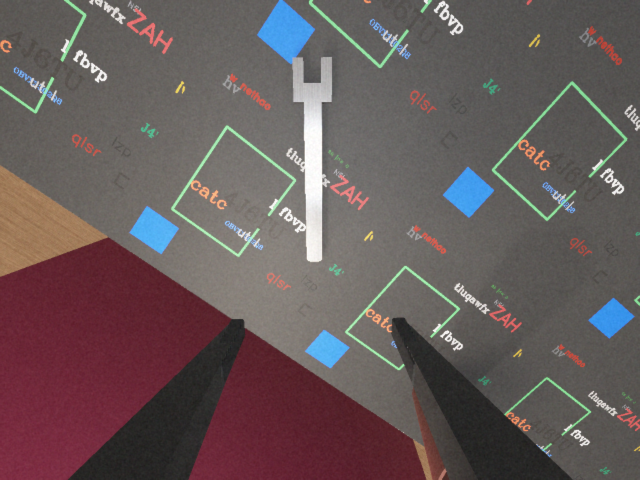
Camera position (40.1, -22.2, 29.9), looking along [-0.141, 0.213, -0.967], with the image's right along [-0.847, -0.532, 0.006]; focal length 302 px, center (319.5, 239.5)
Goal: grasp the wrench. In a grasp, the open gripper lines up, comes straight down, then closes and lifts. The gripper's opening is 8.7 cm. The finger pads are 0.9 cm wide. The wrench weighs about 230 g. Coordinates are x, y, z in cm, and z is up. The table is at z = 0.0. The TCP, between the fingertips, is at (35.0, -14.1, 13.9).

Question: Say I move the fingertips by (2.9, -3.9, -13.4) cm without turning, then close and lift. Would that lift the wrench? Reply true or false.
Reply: true

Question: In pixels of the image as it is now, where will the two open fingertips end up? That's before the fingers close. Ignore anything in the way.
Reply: (269, 210) and (358, 209)

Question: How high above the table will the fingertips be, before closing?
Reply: 0.5 cm

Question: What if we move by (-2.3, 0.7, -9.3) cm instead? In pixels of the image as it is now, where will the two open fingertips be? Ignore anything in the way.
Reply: (287, 290) and (382, 289)

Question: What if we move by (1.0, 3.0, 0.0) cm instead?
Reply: (207, 357) and (349, 355)
